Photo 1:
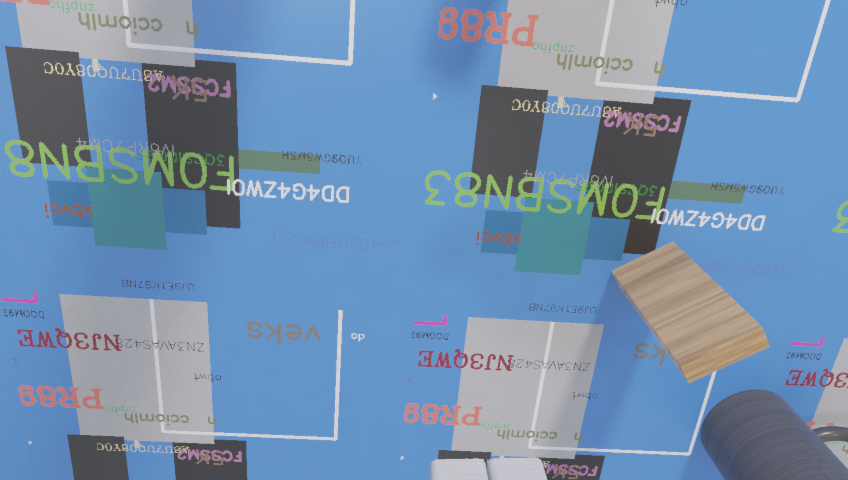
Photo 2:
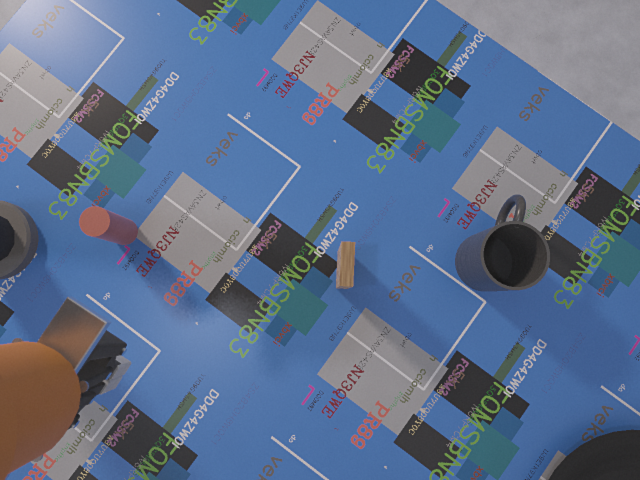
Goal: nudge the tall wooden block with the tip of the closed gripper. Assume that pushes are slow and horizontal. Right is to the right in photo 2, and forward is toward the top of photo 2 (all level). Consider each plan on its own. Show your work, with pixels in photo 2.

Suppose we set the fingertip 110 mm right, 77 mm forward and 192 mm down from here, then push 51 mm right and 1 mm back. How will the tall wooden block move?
Center of mass: [344, 267]
Path: [303, 264] to [355, 265]
The push is 94 mm up, and the edge of the base is 7 mm past the center of mass.
Tipping takes table friction over about 0.1, and most tables have more.
Answer: It starts to tip over.

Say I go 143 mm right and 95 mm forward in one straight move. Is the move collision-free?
Path of the gripper's tip: [113, 369] to [345, 215]
Height above the table: 285 mm to 285 mm
Nothing is in the way.
Answer: Yes.
